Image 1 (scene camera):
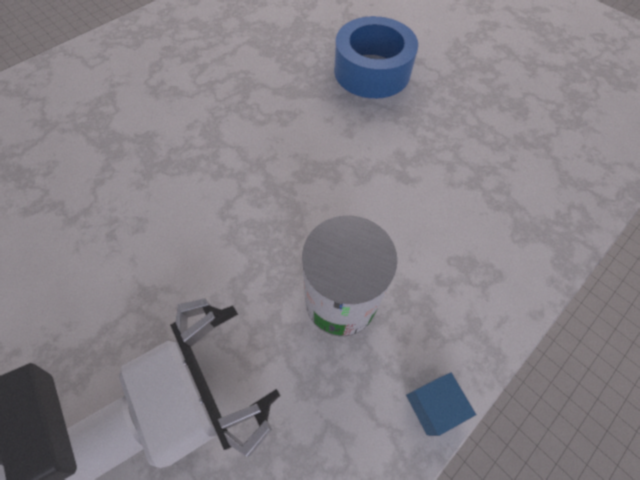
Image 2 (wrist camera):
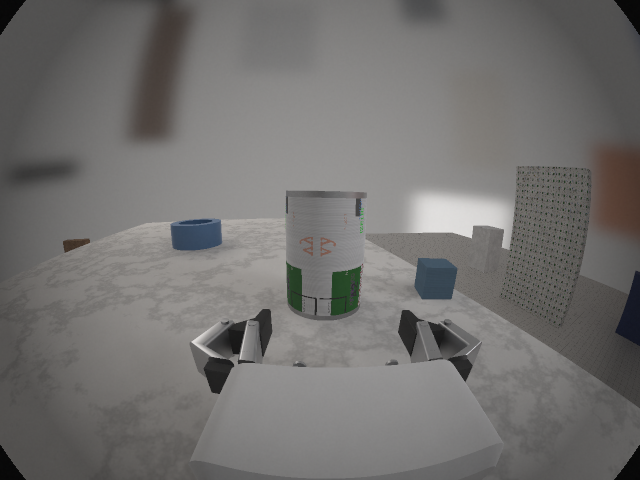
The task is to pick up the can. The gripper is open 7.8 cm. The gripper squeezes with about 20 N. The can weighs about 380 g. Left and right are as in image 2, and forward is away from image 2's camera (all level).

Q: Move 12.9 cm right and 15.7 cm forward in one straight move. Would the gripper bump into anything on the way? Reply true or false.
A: true

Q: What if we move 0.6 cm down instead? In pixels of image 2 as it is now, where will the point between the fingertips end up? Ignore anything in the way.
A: (335, 331)

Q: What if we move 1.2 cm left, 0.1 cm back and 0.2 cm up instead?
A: (317, 322)

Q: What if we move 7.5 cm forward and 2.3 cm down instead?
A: (330, 301)
